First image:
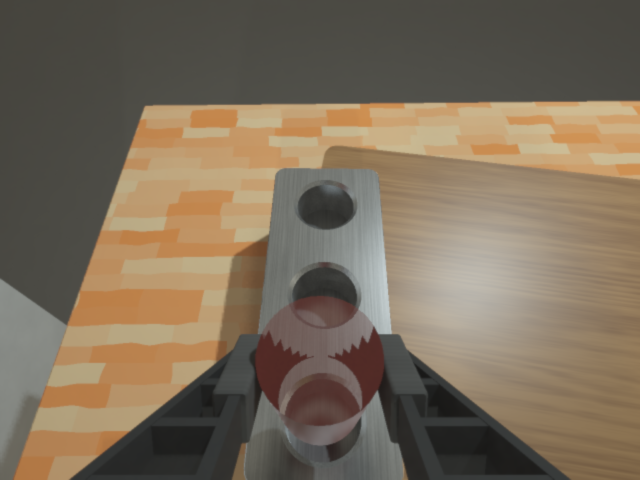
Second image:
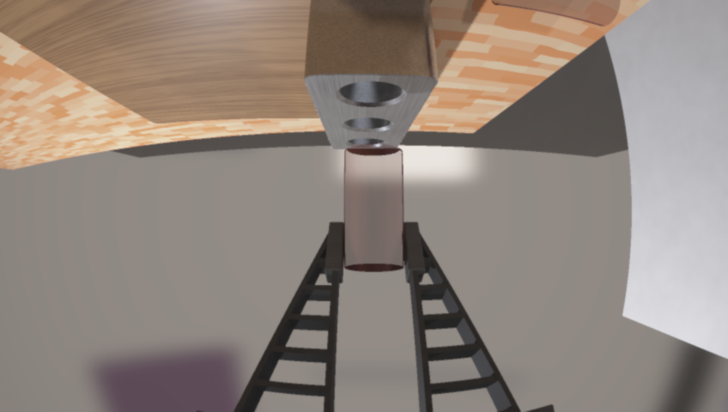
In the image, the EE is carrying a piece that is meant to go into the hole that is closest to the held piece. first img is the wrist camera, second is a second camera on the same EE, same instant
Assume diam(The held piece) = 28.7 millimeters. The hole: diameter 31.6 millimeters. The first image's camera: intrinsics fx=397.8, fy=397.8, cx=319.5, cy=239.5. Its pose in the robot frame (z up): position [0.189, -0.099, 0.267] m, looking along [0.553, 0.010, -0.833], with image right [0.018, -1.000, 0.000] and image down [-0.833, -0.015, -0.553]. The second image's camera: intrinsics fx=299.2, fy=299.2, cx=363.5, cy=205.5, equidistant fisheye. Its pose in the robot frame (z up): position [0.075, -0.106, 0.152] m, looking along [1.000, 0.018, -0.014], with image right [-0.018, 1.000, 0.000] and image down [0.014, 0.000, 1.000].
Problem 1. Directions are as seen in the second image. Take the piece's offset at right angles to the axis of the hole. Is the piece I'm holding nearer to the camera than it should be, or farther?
It's farther than it should be.
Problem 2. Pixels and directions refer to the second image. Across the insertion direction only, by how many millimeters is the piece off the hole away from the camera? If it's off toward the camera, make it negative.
+1.2 mm
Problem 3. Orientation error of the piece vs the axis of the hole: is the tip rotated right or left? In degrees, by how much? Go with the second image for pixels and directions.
0.2 deg left
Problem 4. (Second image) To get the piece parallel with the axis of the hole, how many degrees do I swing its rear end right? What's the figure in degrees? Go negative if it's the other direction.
-0.2
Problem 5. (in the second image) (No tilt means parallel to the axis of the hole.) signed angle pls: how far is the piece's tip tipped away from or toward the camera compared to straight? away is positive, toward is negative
+2.6°
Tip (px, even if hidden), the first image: x=320, y=399
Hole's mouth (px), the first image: x=322, y=417
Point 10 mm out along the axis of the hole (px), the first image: x=323, y=412
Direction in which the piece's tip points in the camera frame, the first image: [0.00, 0.51, 0.86]
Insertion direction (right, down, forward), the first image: [0.00, 0.55, 0.83]
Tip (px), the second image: x=373, y=150
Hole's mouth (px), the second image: x=371, y=95
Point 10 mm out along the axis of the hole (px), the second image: x=371, y=113
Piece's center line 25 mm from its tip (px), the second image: x=373, y=200
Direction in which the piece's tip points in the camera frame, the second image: [0.00, -1.00, 0.06]
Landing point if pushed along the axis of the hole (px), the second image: x=373, y=96
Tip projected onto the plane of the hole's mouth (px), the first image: x=320, y=414
